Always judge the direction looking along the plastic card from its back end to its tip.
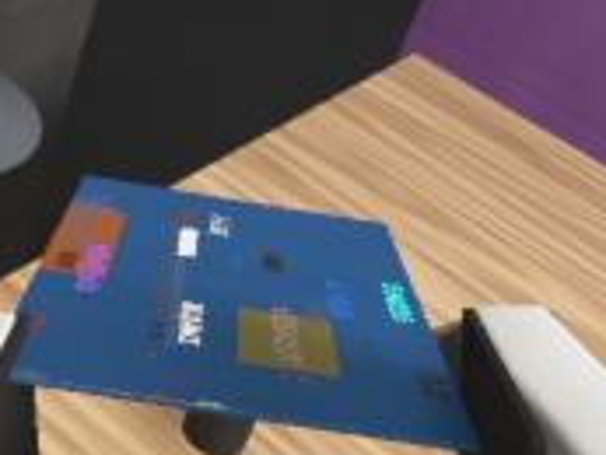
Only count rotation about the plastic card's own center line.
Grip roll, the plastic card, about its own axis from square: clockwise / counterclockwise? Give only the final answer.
Clockwise

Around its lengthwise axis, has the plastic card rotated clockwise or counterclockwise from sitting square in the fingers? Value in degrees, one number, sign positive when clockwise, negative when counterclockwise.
10

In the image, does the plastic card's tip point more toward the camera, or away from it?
Away
